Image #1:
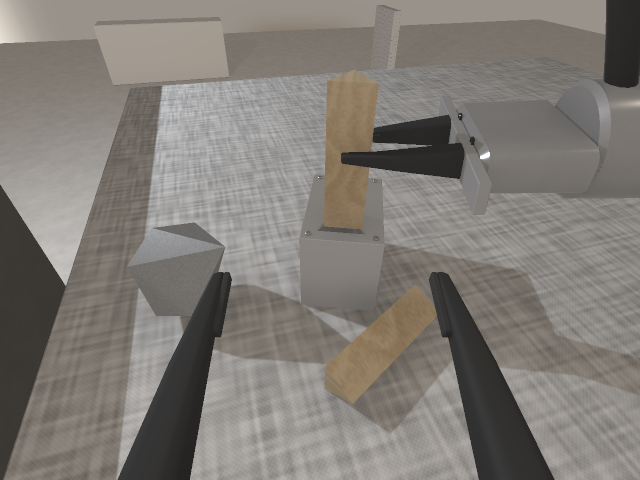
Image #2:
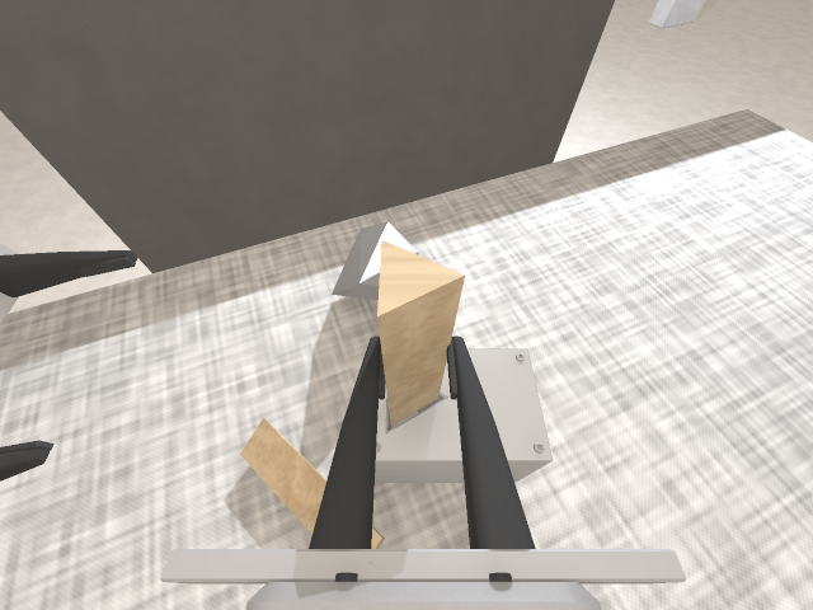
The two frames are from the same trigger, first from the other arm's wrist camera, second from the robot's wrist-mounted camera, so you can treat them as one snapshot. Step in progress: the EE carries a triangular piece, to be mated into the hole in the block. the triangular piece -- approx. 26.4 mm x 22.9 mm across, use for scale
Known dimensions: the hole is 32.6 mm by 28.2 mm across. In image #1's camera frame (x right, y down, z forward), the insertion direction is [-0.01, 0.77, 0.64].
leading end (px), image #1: (343, 221)
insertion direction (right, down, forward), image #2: [0.00, 0.57, 0.82]
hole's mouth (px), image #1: (341, 223)
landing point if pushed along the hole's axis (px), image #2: (407, 399)
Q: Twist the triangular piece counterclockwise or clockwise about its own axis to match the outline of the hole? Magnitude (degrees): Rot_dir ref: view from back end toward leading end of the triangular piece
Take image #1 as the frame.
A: 0°
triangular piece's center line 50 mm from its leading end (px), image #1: (348, 155)
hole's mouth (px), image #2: (407, 397)
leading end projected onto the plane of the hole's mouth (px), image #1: (343, 223)
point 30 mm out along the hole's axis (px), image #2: (407, 372)
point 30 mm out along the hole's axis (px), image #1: (343, 186)
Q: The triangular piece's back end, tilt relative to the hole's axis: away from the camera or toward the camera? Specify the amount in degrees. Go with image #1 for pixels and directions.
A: 0°
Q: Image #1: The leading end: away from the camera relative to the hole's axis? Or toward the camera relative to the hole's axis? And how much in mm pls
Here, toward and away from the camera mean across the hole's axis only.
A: 0 mm
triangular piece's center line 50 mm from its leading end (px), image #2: (407, 351)
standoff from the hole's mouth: 2 mm
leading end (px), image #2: (407, 398)
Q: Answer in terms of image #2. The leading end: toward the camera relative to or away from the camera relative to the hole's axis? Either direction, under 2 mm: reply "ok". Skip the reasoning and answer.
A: ok
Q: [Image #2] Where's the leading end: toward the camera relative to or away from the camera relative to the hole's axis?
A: toward
